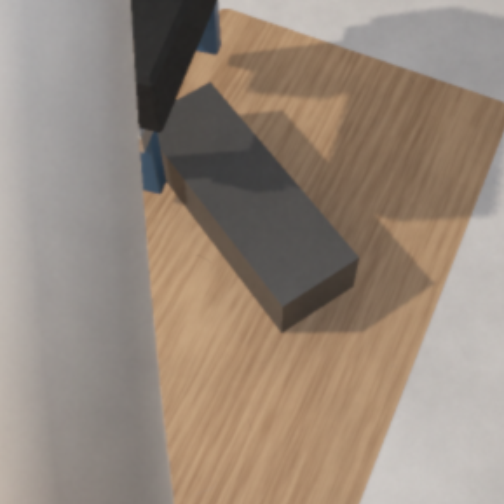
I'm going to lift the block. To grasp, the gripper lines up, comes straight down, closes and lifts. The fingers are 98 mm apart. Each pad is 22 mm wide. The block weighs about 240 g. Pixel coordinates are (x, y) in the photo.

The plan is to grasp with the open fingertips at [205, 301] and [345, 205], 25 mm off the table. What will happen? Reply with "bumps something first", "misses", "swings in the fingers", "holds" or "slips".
holds
